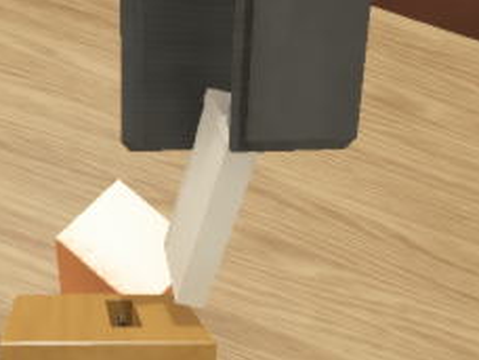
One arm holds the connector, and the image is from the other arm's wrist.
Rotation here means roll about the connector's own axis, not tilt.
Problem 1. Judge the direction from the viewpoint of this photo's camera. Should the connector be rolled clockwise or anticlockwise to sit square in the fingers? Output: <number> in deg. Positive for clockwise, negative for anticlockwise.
-29
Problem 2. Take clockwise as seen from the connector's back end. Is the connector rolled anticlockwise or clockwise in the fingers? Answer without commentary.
clockwise
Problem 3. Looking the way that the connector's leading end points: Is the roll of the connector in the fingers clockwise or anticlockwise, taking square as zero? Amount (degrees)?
29 degrees clockwise
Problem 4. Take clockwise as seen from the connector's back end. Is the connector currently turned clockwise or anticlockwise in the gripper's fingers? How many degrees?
29 degrees clockwise
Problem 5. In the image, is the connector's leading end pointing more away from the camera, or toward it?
away
